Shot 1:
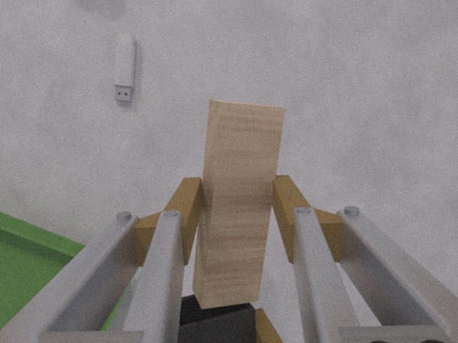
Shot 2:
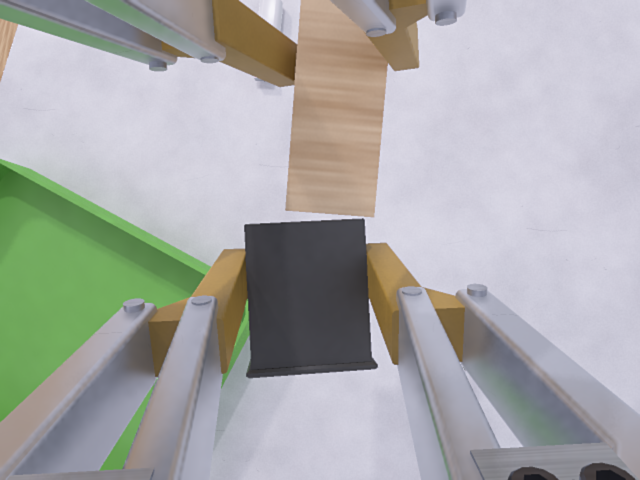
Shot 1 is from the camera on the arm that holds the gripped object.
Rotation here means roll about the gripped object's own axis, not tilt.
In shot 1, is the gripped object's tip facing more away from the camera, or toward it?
away
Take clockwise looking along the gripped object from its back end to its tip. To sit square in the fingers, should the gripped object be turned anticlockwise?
no
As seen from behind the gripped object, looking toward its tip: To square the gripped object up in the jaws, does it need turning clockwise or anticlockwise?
clockwise
